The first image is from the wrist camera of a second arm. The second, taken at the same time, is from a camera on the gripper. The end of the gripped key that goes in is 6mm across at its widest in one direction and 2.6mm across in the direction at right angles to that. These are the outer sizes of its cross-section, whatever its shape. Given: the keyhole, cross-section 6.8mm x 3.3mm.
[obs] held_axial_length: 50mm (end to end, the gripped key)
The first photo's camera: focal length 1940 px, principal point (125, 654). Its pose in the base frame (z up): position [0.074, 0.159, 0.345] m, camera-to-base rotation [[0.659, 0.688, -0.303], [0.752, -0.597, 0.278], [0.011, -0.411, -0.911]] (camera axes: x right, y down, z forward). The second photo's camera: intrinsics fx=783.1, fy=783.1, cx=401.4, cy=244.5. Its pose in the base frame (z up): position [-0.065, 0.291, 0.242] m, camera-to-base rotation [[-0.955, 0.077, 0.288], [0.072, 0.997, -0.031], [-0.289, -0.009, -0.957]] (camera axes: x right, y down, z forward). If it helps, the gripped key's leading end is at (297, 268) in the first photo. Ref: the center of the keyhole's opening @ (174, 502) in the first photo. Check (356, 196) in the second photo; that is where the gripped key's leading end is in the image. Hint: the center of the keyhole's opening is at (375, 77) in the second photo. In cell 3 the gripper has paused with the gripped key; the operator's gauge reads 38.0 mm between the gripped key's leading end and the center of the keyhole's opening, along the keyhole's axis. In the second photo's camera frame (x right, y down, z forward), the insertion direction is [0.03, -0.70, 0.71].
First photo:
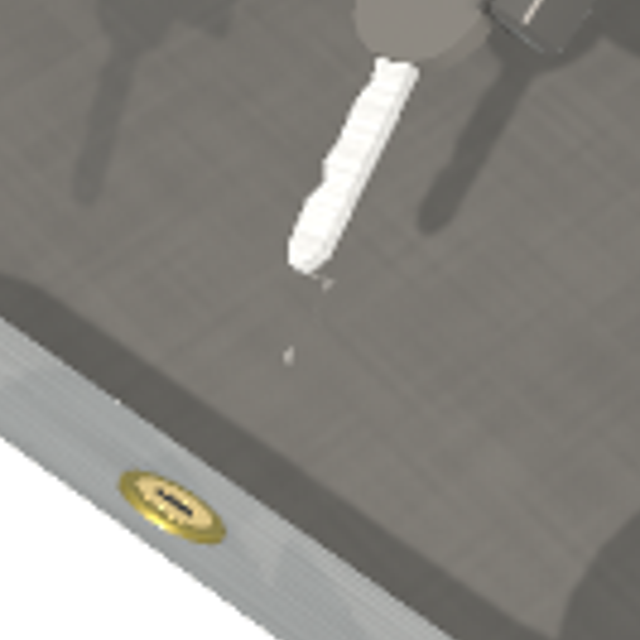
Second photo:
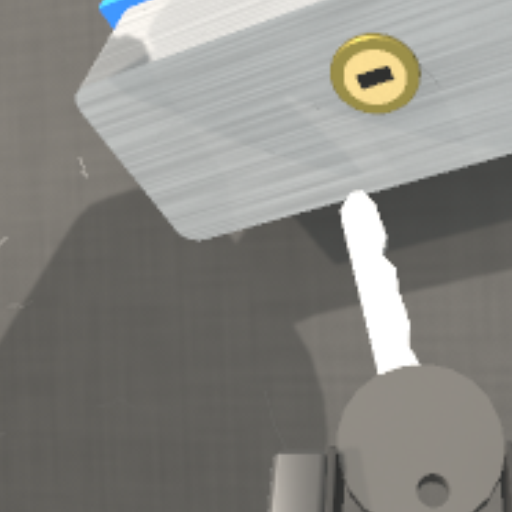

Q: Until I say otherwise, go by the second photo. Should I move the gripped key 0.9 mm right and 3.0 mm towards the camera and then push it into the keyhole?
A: Not yet. That move goes the wrong way. Tilt the gripped key's tail end 16.7° left and 10.8° towards the camera, pivoting on its leading end. Turn it 19.8° counterclockwise, as seen from its tail end. Move the gripped key 0.9 mm right and 3.0 mm away from the camera. Then guide it straight in.
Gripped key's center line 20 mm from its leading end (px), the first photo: (363, 132)
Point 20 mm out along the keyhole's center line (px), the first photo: (243, 384)
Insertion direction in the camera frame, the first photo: [-0.47, 0.79, 0.39]
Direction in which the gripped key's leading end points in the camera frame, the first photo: [-0.44, 0.90, 0.06]
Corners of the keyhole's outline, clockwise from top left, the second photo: (355, 75), (388, 65), (394, 79), (362, 89)
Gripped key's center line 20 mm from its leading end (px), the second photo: (385, 309)
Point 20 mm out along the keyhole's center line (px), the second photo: (368, 141)
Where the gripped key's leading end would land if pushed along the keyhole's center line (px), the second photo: (371, 63)
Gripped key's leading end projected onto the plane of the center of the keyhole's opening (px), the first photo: (162, 502)
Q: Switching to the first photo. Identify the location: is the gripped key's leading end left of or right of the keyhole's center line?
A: Left
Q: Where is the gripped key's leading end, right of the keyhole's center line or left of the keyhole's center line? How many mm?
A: 1.5 mm left
